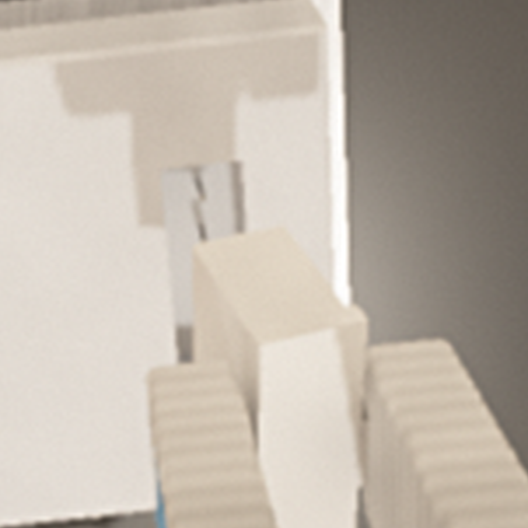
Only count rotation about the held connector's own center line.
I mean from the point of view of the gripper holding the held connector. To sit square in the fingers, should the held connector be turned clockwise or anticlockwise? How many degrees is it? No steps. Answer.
1° anticlockwise
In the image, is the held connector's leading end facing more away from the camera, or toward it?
Away
